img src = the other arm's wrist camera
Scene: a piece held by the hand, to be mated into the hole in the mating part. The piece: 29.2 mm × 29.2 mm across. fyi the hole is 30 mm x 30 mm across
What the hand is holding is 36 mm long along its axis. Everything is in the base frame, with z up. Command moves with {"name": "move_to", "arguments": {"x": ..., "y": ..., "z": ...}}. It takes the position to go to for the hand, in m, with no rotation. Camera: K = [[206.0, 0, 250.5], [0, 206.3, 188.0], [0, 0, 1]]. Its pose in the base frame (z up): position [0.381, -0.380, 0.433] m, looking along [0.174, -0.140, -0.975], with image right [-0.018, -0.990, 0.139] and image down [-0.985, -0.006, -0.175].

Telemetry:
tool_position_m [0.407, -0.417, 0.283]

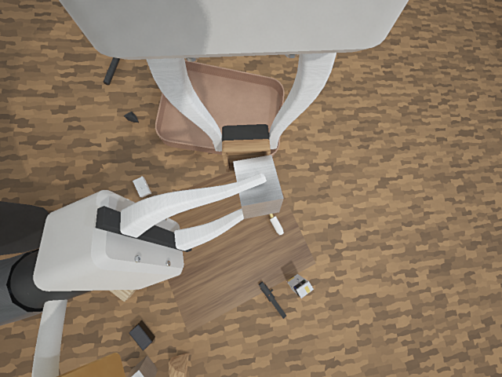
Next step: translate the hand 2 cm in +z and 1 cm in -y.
{"name": "move_to", "arguments": {"x": 0.407, "y": -0.427, "z": 0.303}}
